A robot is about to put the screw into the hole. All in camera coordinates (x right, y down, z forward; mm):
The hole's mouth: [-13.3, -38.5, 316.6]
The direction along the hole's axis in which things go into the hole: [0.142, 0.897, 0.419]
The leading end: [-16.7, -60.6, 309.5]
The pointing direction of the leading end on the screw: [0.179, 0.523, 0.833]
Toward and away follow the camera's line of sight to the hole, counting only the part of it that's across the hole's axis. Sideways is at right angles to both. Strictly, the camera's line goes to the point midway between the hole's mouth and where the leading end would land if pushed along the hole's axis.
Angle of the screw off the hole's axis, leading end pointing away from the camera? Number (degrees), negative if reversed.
32

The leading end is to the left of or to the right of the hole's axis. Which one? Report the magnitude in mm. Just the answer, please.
0.2 mm right

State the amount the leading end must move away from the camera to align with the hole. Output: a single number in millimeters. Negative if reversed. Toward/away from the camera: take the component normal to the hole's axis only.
-2.9

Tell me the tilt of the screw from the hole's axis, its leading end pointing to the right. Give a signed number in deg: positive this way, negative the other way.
6
